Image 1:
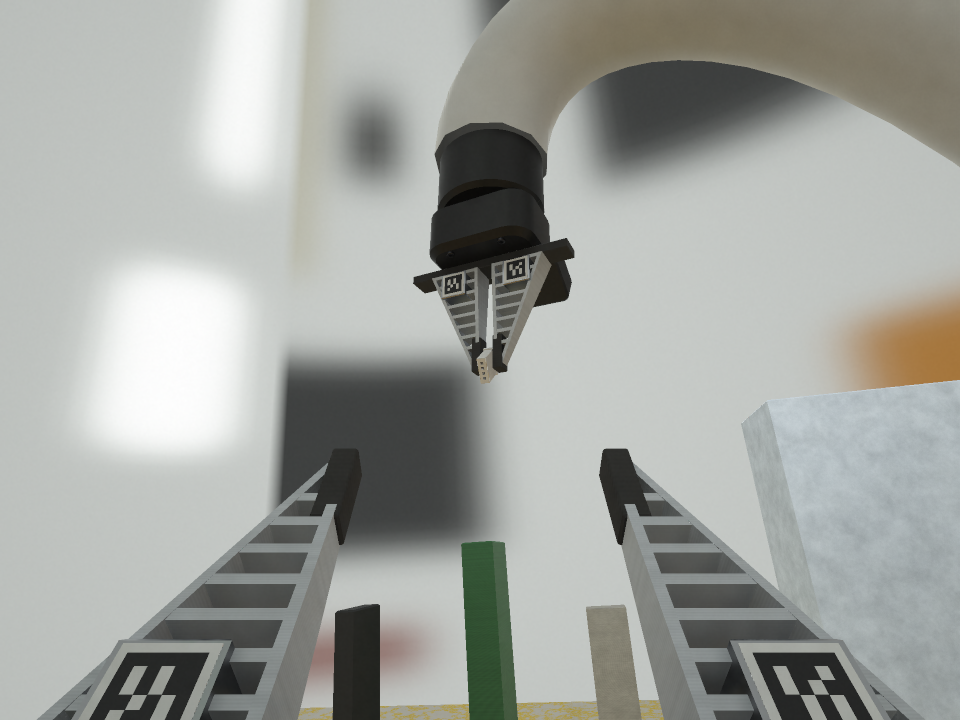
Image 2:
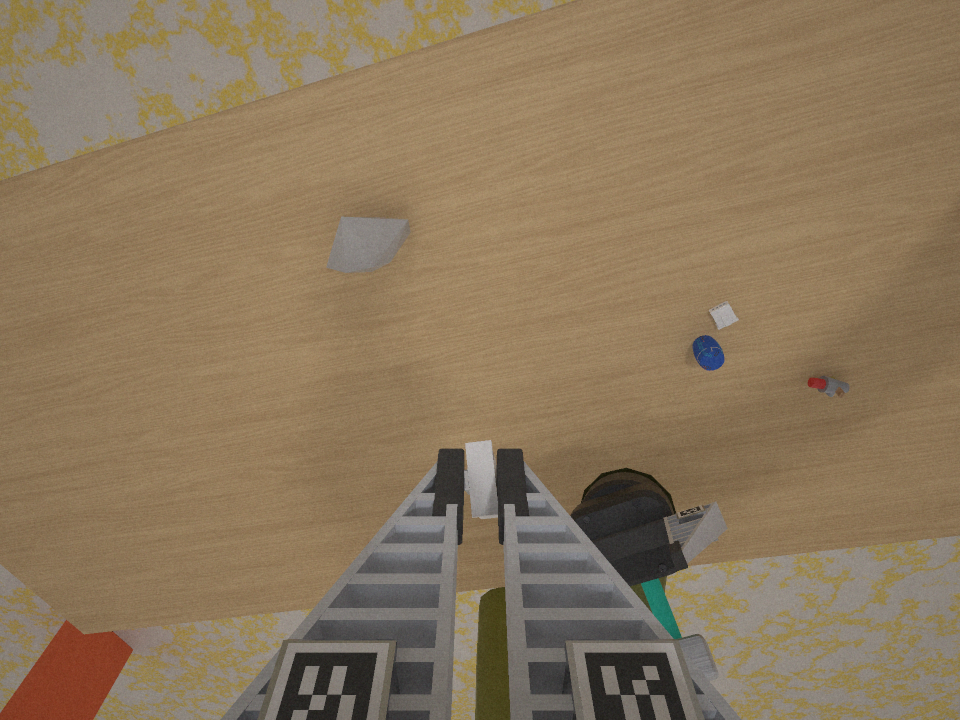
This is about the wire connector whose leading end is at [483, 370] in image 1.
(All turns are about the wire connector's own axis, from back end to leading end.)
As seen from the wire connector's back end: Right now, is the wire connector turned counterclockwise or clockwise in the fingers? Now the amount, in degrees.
Counterclockwise, 6°
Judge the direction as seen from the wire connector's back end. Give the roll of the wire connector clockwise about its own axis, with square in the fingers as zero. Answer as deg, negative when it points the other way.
-6
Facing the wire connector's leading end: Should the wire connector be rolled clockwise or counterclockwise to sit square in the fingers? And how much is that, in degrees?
Counterclockwise, 6°
